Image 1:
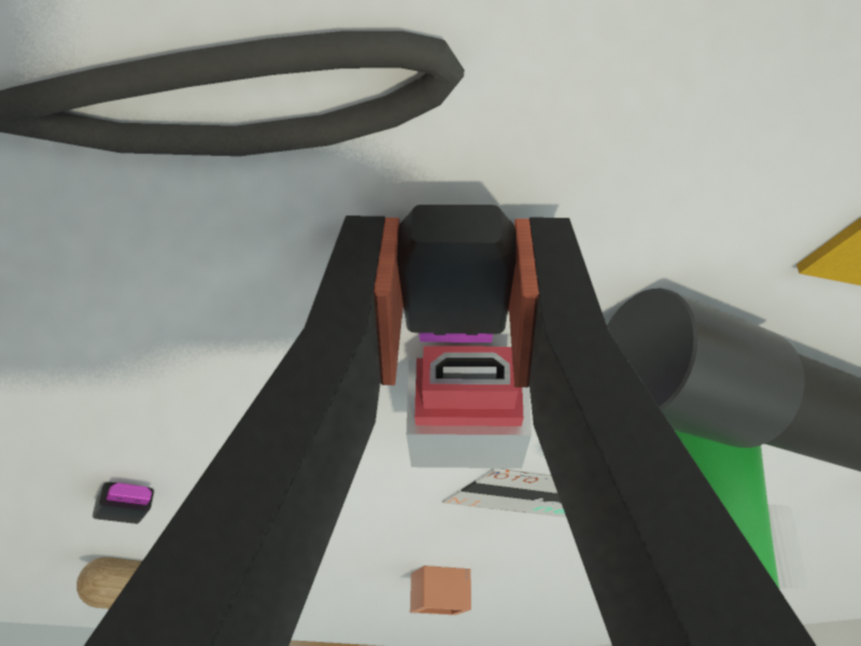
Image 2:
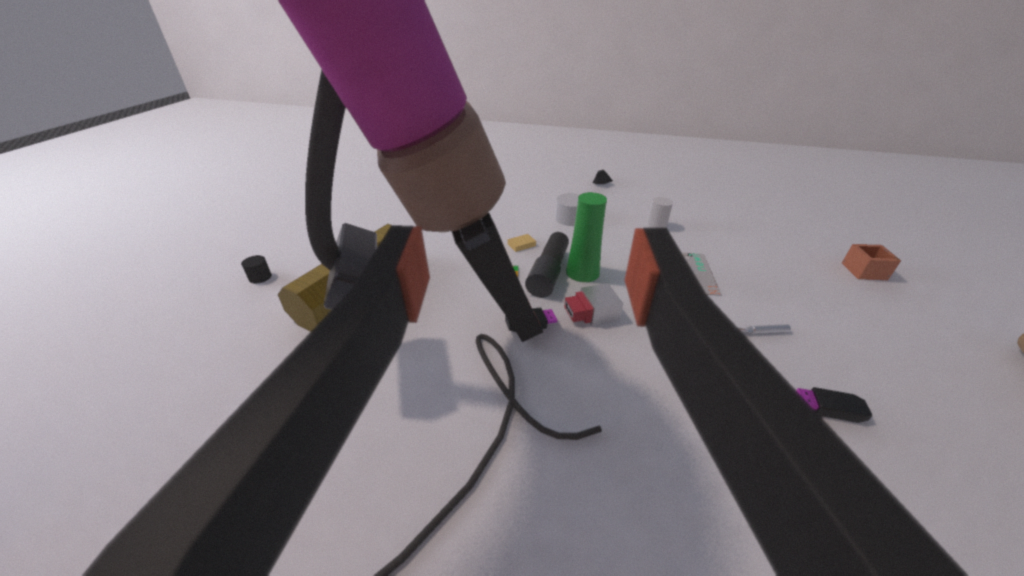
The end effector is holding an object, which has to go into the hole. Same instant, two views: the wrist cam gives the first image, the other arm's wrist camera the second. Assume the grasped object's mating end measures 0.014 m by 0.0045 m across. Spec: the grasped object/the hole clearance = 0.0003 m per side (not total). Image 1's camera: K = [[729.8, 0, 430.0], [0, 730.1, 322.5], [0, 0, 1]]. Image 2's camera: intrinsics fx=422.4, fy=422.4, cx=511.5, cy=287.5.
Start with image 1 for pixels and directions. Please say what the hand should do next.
Swing the object's rear end 4° away from the camera, pivoting on its leading end. Shift the object 3.1 mm right and 1.5 mm toward the camera. Then slide it straight in.
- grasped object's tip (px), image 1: (455, 332)
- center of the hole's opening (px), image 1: (469, 368)
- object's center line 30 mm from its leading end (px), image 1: (456, 255)
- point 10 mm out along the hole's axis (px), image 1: (471, 347)
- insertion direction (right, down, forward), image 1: [0.02, 0.47, 0.88]
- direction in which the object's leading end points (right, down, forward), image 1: [0.03, 0.42, 0.91]
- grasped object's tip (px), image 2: (554, 316)
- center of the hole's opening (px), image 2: (568, 309)
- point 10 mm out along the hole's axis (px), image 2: (557, 311)
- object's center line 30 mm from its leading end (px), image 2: (518, 321)
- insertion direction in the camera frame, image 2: [0.96, -0.16, 0.21]
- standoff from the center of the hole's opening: 13.4 mm
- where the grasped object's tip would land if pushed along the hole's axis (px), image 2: (570, 313)
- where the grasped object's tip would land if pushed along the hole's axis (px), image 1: (455, 361)

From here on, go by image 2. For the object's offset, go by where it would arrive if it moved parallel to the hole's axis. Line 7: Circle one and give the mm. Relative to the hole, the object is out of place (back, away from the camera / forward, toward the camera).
Forward, toward the camera, 1.1 mm

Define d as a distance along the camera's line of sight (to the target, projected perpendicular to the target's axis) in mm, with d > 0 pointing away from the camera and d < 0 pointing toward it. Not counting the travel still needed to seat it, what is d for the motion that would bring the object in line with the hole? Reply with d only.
1.1
